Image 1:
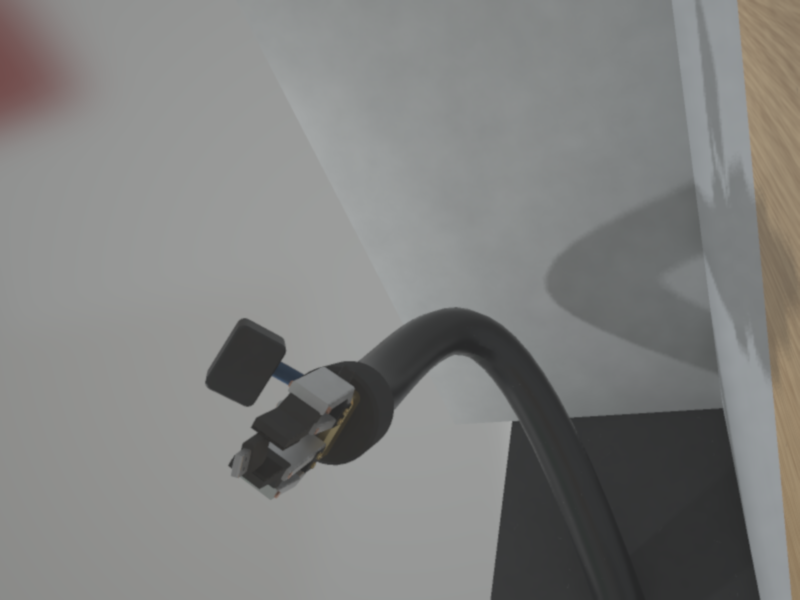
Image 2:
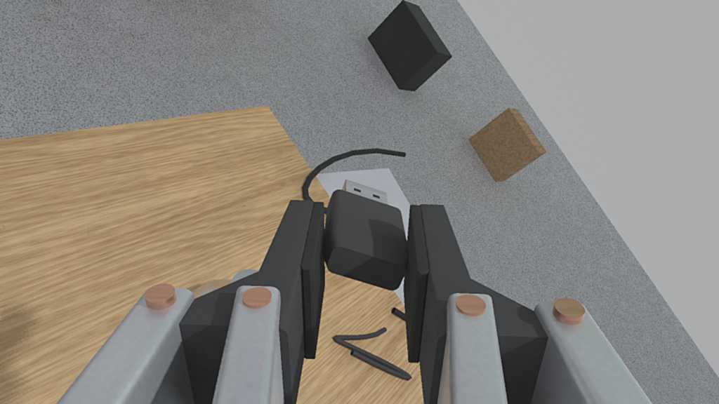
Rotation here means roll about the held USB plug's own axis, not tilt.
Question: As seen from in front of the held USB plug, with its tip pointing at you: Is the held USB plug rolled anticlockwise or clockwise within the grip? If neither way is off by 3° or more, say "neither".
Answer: Anticlockwise
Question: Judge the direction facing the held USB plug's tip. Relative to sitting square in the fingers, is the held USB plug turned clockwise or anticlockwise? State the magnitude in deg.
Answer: Anticlockwise, 18.1°
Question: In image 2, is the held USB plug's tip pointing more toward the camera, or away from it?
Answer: Away
